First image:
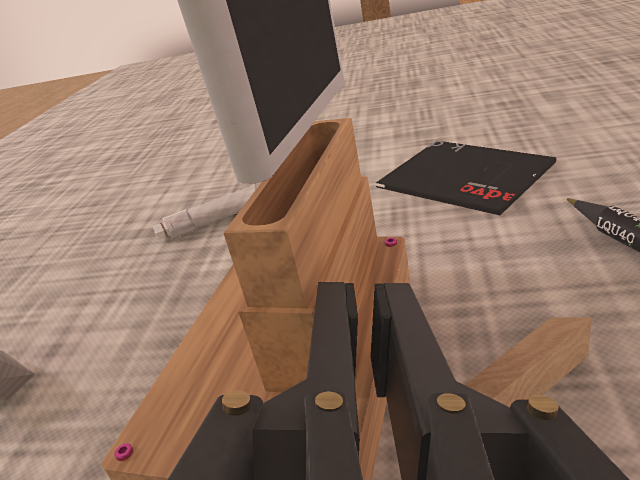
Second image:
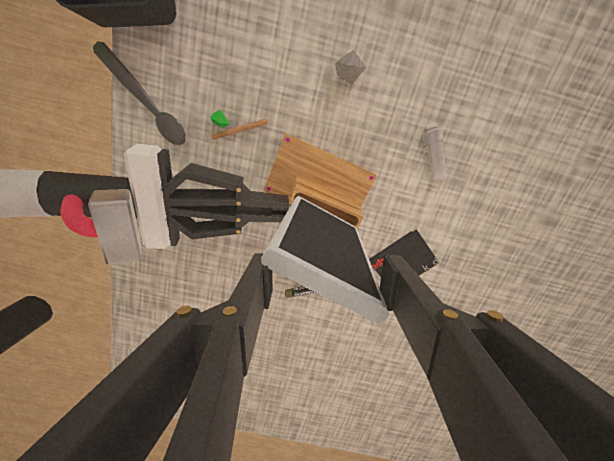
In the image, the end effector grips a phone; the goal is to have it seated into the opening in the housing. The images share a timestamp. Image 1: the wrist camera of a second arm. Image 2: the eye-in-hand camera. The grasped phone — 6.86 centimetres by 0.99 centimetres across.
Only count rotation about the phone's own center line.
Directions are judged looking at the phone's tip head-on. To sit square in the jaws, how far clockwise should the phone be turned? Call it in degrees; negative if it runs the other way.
27

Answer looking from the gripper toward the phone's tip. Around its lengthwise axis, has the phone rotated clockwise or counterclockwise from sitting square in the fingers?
Clockwise
